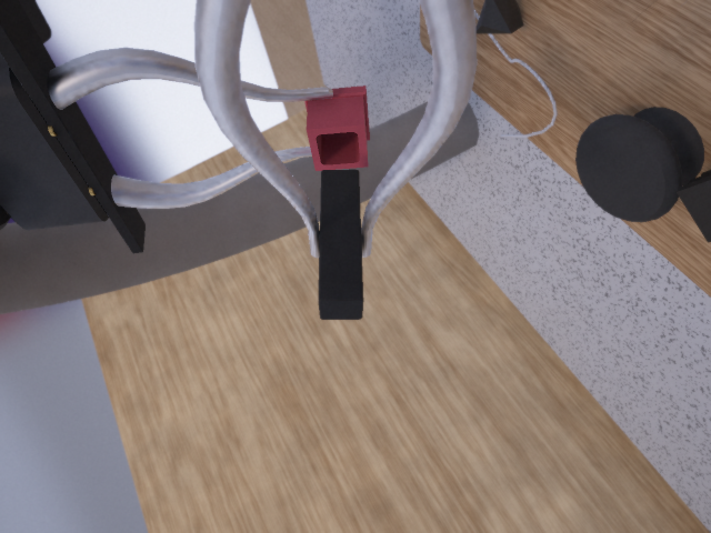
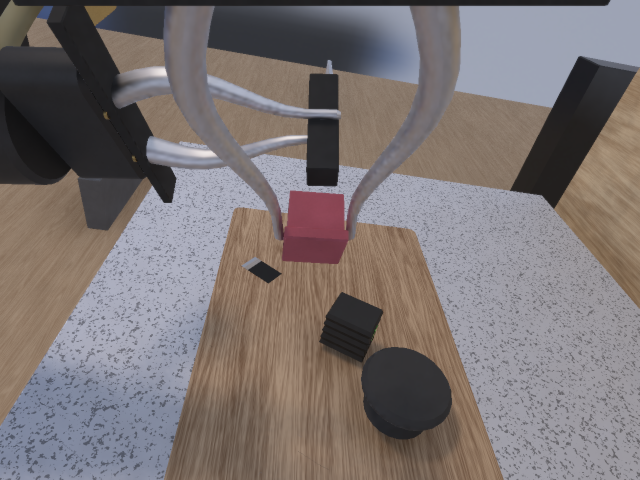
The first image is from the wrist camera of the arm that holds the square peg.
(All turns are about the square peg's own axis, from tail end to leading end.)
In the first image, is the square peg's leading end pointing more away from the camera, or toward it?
away

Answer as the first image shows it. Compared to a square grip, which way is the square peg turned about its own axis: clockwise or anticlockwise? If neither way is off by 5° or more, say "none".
none
